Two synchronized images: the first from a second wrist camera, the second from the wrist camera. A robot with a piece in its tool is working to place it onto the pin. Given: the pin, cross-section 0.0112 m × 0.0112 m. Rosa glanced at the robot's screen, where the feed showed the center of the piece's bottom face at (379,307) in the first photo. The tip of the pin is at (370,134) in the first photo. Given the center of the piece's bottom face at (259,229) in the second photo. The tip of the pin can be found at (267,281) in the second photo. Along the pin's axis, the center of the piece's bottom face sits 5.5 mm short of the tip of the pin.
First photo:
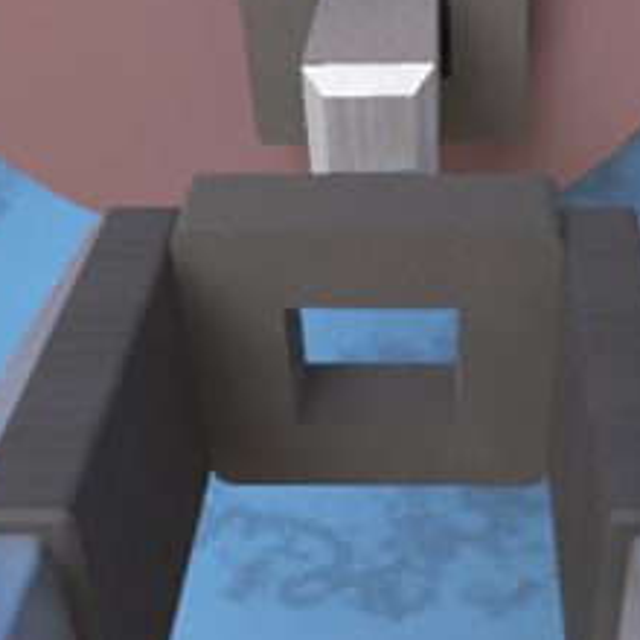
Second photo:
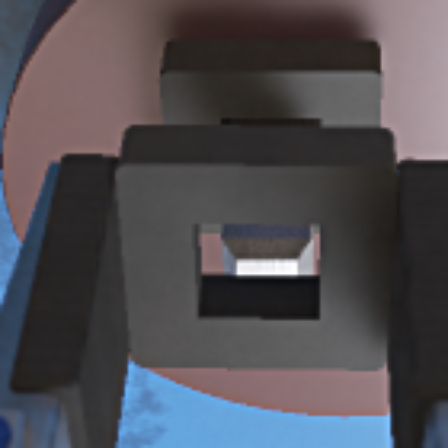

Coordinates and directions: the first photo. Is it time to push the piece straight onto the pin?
Not yet. Swing the piece's back end 5° towards the camera, pivoting on its leading end. Shift the piece 2.2 mm left and 14.1 mm towards the camera. Then guide it straight on.
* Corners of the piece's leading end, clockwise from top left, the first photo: (187,170), (557,172), (539,421), (229,420)
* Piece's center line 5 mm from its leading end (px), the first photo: (375,348)
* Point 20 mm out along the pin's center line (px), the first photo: (352,278)
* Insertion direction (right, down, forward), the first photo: [0.00, -0.51, 0.86]
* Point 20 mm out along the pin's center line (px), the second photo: (261,411)
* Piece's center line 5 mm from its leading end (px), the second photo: (258,258)
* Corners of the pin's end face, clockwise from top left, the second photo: (236,260), (296,260), (297,302), (238,302)
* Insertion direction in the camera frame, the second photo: [0.03, -0.62, 0.78]
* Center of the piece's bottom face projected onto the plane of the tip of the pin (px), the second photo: (261,196)
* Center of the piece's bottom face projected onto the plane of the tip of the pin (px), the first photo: (382,269)
